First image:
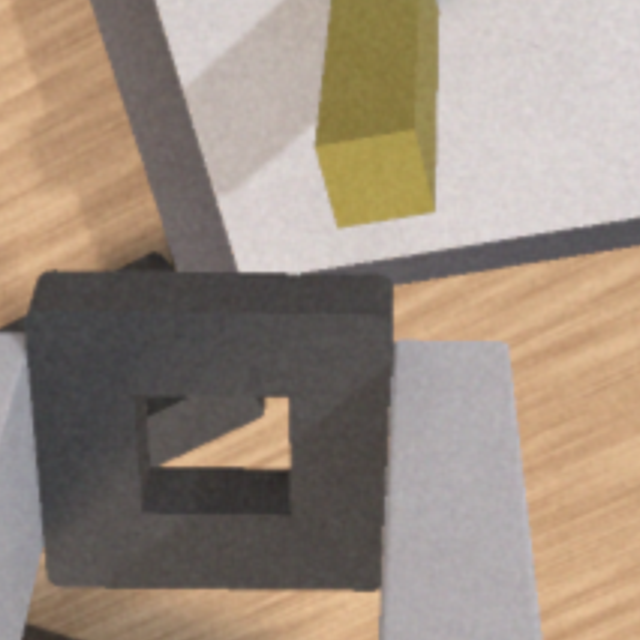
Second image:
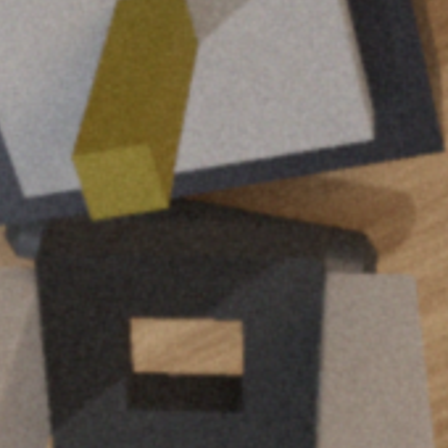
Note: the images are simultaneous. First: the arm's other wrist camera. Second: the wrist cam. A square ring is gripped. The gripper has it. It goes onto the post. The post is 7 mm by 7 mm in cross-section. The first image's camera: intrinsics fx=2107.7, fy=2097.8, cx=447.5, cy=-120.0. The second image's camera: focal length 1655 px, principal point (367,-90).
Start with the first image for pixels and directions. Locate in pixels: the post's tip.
(375,180)
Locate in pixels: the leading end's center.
(220,409)
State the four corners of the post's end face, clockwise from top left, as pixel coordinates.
(314,146), (414,129), (435,212), (337,229)
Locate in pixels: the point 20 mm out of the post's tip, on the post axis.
(362,367)
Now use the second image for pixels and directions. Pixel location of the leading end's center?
(189,328)
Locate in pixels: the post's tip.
(119,182)
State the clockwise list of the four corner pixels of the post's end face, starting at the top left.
(70,156), (147,143), (167,207), (92,220)
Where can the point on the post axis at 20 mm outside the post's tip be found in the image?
(83,334)
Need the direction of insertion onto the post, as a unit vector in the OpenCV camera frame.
[0.01, -0.45, 0.89]
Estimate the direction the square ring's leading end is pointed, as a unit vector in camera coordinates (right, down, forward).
[0.01, -0.46, 0.89]
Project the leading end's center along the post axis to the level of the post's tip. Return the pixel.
(214,164)
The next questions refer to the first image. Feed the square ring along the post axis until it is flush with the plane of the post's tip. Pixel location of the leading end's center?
(252,203)
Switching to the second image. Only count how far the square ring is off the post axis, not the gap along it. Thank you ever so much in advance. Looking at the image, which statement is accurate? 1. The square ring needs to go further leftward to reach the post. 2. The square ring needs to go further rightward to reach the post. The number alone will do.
1
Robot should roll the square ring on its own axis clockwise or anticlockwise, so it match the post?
anticlockwise
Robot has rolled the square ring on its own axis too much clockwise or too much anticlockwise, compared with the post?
clockwise
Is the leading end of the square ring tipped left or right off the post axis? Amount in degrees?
0°
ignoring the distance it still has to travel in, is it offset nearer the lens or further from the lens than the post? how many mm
nearer the lens, 3.7 mm
